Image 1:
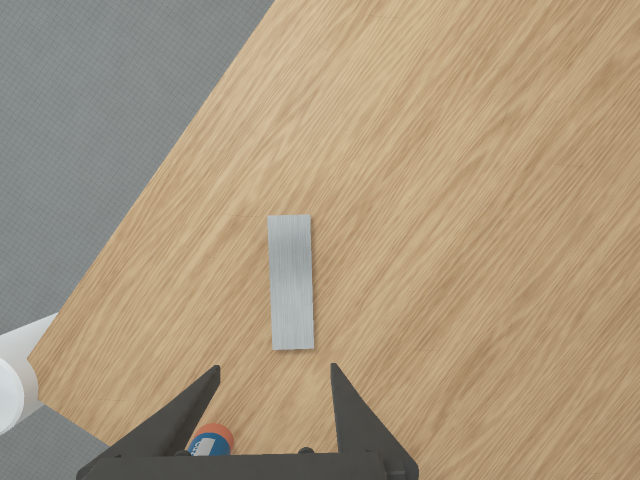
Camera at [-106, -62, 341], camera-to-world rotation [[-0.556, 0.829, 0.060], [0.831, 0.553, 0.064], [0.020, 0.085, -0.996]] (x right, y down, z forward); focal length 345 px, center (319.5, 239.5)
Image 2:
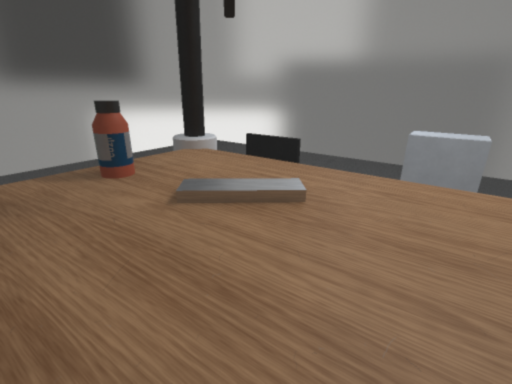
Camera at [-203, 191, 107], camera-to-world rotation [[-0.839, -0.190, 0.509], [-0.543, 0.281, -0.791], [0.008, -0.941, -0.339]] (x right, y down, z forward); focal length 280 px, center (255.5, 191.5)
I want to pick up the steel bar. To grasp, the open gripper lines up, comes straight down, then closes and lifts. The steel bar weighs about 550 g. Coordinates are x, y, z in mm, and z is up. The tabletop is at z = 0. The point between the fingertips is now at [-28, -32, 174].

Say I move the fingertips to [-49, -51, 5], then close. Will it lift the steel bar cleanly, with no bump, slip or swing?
Yes.
